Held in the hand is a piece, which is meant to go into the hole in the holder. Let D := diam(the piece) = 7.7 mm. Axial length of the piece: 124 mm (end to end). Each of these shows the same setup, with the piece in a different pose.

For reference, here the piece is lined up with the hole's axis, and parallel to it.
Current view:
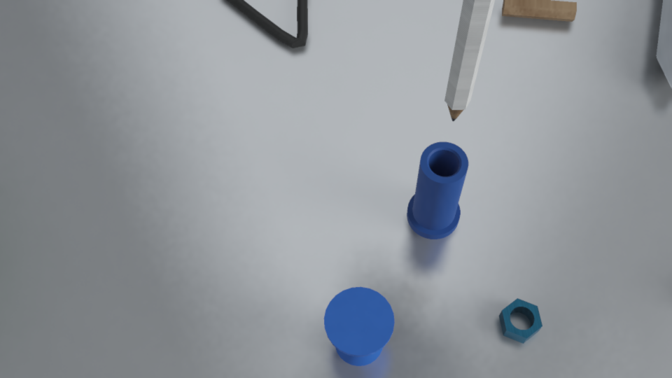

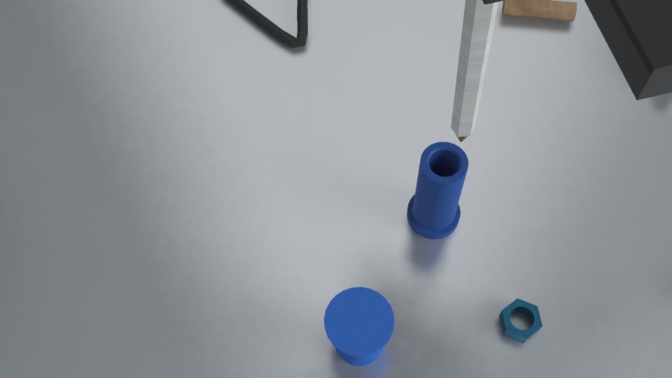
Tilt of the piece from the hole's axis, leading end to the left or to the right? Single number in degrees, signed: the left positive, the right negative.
-2.2
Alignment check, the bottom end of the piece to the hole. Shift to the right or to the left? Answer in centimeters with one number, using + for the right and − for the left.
-0.4
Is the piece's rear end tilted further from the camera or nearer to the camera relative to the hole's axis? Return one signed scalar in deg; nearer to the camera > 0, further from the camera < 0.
7.5
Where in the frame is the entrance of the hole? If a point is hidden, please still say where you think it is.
(444, 162)
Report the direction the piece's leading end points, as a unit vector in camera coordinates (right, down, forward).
[0.10, 0.35, 0.93]
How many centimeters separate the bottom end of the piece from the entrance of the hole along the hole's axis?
0.8 cm

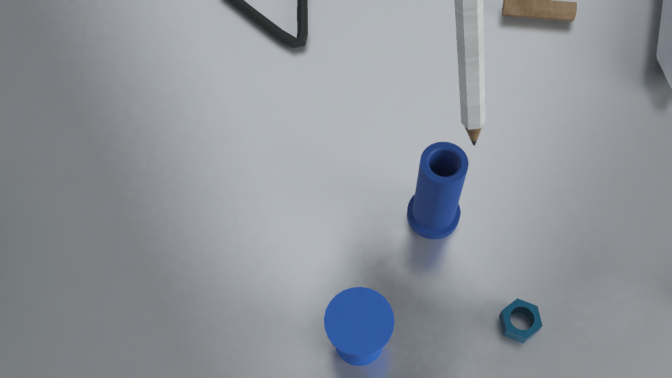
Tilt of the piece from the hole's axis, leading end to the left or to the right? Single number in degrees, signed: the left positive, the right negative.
-11.4
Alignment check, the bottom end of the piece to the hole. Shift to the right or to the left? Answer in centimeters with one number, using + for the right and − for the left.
-0.8
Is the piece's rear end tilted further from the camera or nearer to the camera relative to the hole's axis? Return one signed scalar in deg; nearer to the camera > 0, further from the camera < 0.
-9.8
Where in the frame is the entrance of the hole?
(444, 162)
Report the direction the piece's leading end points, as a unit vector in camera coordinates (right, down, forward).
[0.17, 0.64, 0.75]
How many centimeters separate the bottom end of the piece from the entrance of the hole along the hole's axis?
0.7 cm

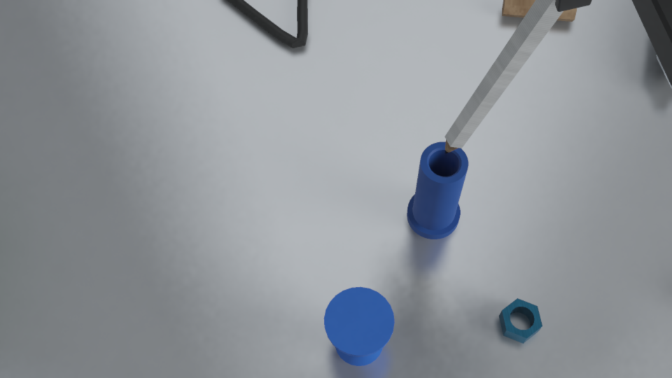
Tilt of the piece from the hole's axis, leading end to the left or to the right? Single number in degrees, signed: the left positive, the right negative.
11.7
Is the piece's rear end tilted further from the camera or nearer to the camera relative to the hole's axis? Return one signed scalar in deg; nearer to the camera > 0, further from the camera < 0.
2.0
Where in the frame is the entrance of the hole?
(444, 162)
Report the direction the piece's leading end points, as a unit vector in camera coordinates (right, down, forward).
[-0.16, 0.38, 0.91]
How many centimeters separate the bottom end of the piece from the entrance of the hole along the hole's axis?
0.4 cm

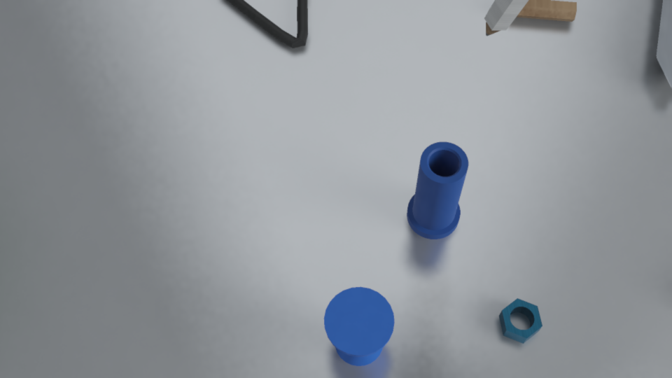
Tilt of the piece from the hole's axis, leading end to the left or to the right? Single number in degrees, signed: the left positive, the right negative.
9.8
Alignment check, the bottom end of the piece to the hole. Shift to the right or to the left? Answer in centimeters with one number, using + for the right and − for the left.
-0.4
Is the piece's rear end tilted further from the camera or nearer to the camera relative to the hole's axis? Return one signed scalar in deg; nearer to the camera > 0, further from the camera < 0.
14.5
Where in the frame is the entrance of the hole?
(444, 162)
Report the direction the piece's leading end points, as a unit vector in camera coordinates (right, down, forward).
[-0.08, 0.19, 0.98]
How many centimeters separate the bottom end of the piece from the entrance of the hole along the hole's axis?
5.2 cm

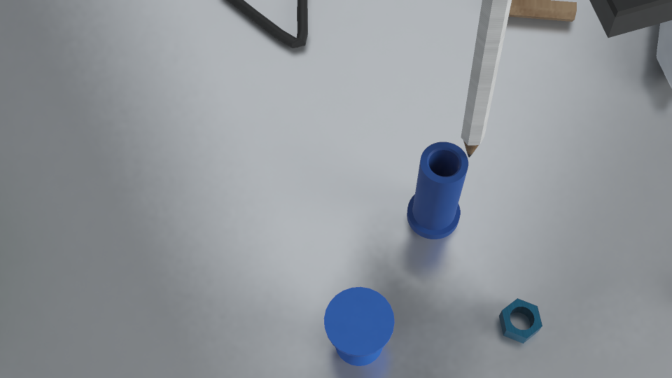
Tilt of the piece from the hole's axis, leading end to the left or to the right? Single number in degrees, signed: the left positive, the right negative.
-2.9
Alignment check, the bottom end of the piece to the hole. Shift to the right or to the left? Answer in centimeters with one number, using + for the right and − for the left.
-0.8
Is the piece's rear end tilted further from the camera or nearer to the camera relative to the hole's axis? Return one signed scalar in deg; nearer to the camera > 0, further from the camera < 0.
-5.5
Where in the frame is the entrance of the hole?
(444, 162)
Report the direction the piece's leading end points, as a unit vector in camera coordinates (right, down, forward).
[0.05, 0.55, 0.83]
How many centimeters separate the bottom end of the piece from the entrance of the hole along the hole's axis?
0.0 cm

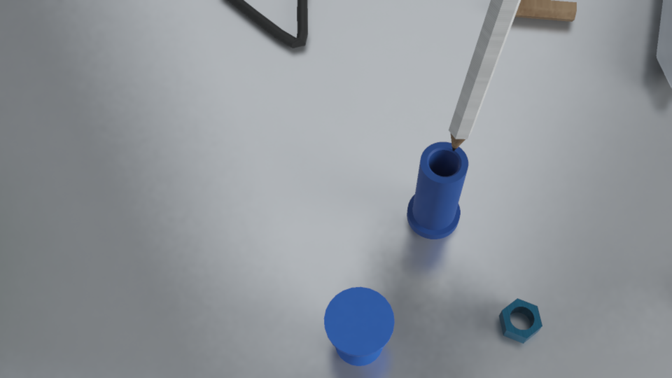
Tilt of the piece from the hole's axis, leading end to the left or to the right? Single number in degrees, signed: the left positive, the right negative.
3.8
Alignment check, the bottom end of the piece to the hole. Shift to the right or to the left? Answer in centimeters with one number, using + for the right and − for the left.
-0.2
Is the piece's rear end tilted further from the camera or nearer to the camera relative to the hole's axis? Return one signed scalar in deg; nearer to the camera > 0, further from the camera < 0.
-5.9
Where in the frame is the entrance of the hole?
(444, 162)
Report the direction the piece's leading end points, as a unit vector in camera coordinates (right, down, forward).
[-0.07, 0.53, 0.84]
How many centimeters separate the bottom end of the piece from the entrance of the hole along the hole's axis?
0.7 cm

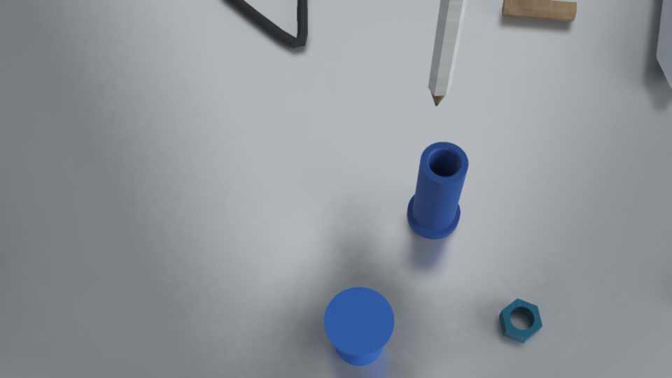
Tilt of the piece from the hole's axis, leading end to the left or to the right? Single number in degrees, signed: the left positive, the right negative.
-0.1
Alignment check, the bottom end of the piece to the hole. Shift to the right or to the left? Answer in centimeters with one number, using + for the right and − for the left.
0.6
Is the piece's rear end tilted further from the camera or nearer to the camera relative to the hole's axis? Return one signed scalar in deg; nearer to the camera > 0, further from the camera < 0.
0.1
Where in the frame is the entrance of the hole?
(444, 162)
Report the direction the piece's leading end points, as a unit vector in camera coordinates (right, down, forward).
[0.03, 0.46, 0.89]
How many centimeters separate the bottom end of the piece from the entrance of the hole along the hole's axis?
0.2 cm
